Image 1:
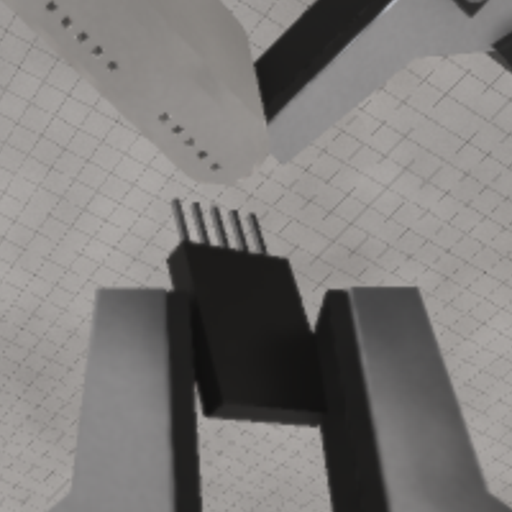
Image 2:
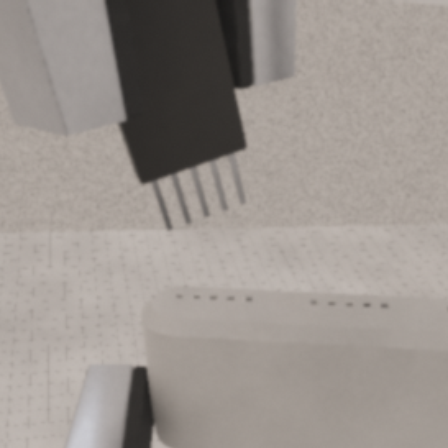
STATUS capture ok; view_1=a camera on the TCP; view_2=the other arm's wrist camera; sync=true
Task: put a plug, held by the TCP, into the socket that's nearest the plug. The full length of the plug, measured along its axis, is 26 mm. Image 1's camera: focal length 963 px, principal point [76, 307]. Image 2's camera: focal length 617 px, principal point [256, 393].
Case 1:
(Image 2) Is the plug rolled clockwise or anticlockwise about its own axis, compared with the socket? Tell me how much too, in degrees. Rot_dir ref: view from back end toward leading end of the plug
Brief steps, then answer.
Across its leading end, its midline runs from [167, 230] to [245, 201]
Matched to the socket, that would run from [166, 223] to [247, 208]
So it's rolled about 24° anticlockwise
=> Anticlockwise, 24°
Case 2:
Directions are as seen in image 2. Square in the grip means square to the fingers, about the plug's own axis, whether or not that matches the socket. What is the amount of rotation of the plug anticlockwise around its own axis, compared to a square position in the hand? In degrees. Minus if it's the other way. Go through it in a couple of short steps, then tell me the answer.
Across its leading end, its midline runs from [167, 230] to [245, 201]
Square in the fingers, that would run from [175, 235] to [236, 197]
So it's rolled about 26° clockwise
=> -26
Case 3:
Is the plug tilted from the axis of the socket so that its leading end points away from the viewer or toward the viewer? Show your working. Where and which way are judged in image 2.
If it were straight, the plug would be seen about 64° from end-on
It's seen about 67° from end-on
Its back end leans 67 - 64 = 3° away from the viewer, so its leading end points toward the viewer
=> Toward
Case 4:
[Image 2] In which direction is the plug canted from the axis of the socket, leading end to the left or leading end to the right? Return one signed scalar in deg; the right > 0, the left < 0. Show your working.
Leading end at [206, 216]
20 mm back along its center line: [158, 45]
If it were straight, that would be at [199, 42]
The difference has a component of 41.8 px to the left
At about 9.29 px/mm, that's 41.8 / 9.29 = 4.5 mm
Its back end leans asin(4.5 / 20) = 13° that way, so its leading end points to the right
=> 13
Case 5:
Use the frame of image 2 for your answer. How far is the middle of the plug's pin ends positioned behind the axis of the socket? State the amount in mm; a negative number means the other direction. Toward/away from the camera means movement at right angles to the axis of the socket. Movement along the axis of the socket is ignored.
-1.8
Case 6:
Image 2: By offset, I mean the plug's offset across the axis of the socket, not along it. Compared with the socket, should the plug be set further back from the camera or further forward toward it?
Further back
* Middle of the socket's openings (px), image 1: [190, 143]
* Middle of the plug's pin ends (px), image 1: [213, 208]
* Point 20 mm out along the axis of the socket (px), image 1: [203, 254]
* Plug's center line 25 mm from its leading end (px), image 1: [268, 402]
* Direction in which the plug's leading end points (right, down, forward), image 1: [-0.14, -0.83, 0.55]
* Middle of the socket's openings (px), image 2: [213, 296]
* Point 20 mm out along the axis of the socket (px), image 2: [208, 160]
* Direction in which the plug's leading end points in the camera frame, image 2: [0.21, 0.74, 0.64]
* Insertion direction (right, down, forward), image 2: [-0.02, 0.74, 0.67]
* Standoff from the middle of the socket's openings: 13.5 mm
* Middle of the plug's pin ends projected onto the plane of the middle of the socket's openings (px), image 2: [210, 304]
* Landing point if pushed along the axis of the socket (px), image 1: [204, 136]
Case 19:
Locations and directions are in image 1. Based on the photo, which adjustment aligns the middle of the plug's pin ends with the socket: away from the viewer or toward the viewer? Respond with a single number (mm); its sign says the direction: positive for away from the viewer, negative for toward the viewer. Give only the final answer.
0.8
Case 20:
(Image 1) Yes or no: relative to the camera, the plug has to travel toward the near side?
No
